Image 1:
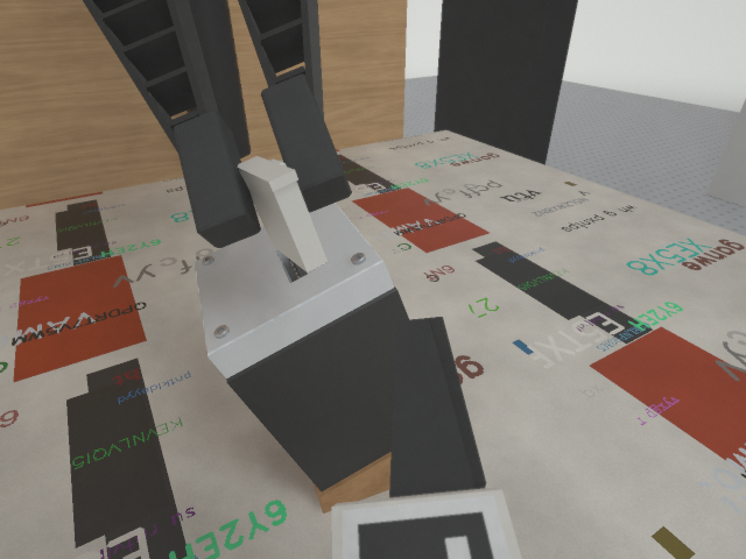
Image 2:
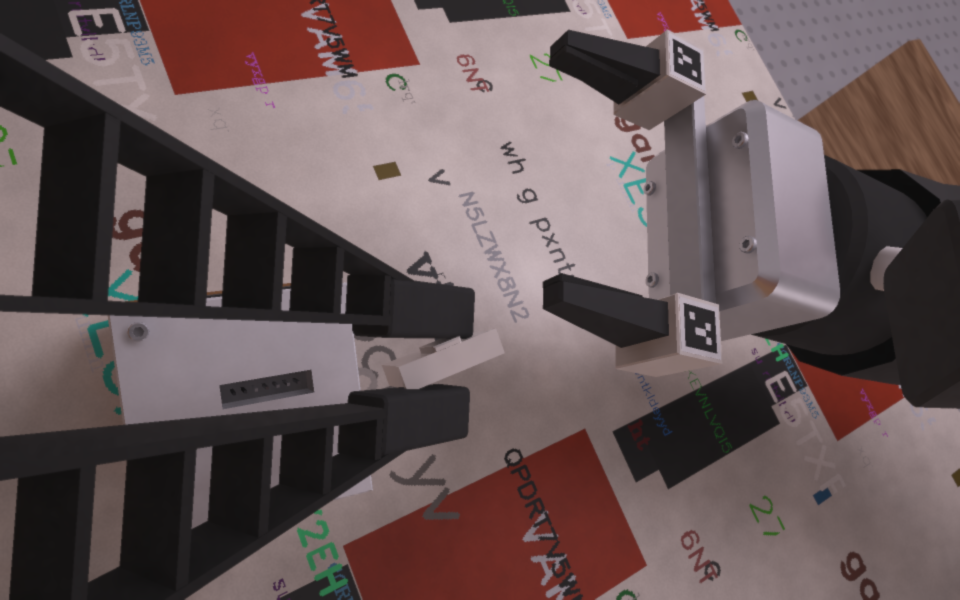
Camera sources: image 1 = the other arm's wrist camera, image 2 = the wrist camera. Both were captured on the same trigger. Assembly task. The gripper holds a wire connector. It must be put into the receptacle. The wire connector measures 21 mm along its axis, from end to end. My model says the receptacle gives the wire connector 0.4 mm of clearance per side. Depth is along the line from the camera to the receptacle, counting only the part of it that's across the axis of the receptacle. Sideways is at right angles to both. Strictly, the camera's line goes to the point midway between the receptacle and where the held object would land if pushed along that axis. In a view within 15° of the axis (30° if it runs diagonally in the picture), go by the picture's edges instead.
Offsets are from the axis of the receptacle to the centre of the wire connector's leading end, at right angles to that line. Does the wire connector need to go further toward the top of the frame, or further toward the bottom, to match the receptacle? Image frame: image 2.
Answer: Further toward the bottom

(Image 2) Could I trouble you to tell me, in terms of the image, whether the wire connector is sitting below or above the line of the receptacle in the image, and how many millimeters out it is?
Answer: Above, 7.6 mm

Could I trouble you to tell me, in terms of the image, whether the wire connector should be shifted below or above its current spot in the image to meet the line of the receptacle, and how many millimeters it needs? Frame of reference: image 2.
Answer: Below, 7.6 mm

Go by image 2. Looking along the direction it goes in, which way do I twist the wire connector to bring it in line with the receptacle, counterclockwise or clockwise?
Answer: Twist it 12° clockwise.

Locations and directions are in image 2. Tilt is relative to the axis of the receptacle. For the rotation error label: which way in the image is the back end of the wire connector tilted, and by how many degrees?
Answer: Left, 6°

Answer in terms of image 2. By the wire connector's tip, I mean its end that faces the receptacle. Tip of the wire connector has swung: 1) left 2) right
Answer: 2

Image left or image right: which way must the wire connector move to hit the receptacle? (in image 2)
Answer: Image left

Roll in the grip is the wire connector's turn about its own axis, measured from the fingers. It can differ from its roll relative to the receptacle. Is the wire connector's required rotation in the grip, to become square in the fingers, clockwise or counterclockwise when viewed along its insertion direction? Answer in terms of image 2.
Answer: Clockwise

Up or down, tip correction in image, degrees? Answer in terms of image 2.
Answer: Up 4°

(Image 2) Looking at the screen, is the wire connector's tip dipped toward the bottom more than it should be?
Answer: Yes
